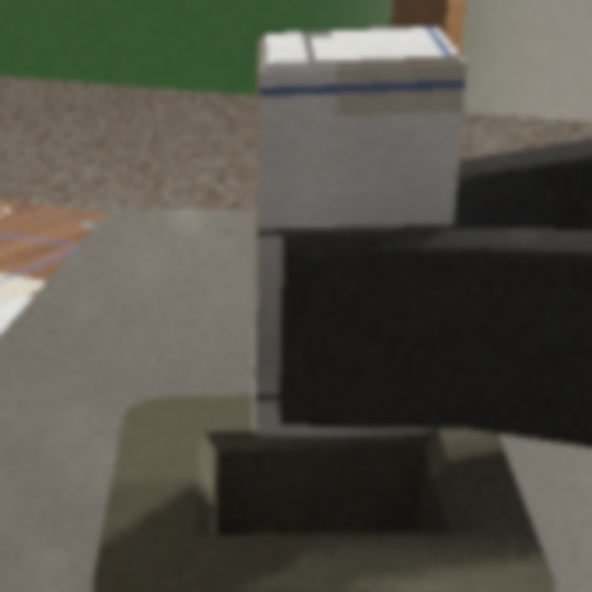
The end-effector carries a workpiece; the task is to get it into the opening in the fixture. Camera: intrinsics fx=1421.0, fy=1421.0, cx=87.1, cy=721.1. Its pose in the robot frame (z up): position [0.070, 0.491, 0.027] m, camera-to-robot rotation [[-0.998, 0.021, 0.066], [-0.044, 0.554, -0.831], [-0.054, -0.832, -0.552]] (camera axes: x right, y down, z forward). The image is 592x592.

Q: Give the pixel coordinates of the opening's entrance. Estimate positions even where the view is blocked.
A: (324, 478)
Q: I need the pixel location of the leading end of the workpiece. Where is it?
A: (339, 406)
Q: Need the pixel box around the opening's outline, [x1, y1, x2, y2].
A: [211, 433, 450, 528]
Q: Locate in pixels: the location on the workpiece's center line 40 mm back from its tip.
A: (355, 58)
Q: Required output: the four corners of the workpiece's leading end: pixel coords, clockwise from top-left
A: (260, 380), (410, 378), (425, 434), (262, 437)
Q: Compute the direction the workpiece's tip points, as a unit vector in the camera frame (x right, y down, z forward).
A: [0.05, 0.84, 0.55]
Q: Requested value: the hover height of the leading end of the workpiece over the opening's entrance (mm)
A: 10.3 mm
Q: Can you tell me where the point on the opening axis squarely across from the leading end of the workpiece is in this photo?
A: (327, 402)
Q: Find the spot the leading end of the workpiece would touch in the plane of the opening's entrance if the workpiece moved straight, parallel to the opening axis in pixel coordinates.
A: (335, 482)
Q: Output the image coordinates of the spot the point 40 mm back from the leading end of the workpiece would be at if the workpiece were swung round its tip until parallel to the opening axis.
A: (354, 59)
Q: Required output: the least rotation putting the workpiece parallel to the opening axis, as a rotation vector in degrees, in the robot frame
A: [0, 0, 0]
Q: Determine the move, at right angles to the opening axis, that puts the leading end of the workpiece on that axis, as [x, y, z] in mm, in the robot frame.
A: [1.3, -1.4, 0.0]
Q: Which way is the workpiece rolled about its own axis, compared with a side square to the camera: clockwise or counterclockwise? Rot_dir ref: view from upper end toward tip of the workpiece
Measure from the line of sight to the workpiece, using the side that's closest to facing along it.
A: Counterclockwise
